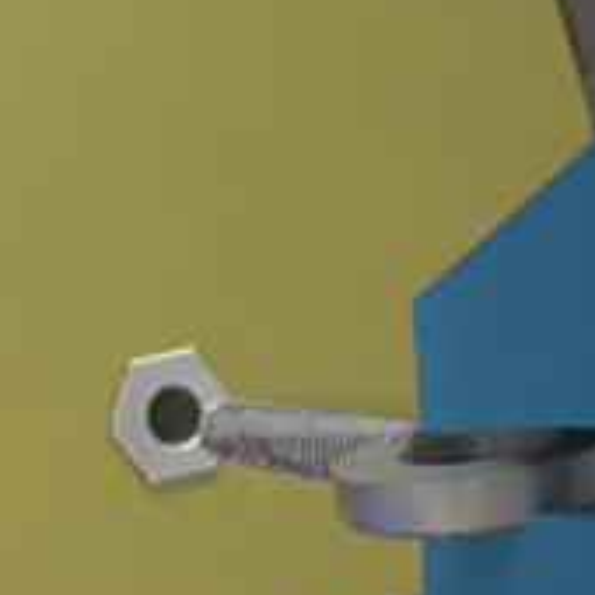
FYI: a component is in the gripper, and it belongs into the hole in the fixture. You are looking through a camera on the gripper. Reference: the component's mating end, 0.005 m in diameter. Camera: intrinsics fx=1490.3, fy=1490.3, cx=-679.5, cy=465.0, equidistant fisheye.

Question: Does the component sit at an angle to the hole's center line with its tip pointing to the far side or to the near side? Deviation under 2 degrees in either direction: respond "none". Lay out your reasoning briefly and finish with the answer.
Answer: If it were straight, the component would be seen about 21° from end-on
It's seen about 24° from end-on
Its rear end leans 24 - 21 = 3° to the far side, so its tip points to the near side
Final answer: Near side

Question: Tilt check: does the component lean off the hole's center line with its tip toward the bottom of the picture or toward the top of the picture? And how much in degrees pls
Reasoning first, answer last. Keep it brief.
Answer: Tip at [223, 430]
30 mm back along its center line: [405, 458]
If it were straight, that would be at [388, 425]
The difference has a component of 34.5 px toward the bottom of the picture
At about 16.4 px/mm, that's 34.5 / 16.4 = 2.1 mm
Its rear end leans asin(2.1 / 30) = 4° that way, so its tip points toward the top of the picture
Final answer: Up, 4 degrees

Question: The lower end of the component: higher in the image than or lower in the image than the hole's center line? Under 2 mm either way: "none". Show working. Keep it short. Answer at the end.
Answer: Tip at [223, 430], hole at [175, 416]
Gap along the axis ≈ 12.0 mm
Pushed straight in, it lands at [176, 431]
Its miss has a component of 15.6 px toward the bottom of the picture
Scale that way ≈ 11.46 px/mm
Offset = 15.6 / 11.46 = 1.4 mm
Final answer: none

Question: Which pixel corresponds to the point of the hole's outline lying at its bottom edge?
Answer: [177, 447]

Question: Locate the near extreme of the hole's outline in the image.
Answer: [147, 417]

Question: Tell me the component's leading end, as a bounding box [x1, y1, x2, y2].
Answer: [197, 399, 249, 460]

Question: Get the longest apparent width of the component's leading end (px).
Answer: 61 px

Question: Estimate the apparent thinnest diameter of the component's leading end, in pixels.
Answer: 51 px

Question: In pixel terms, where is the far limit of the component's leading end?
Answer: [249, 428]

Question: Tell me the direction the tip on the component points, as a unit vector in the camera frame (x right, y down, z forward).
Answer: [0.19, -0.08, 0.98]
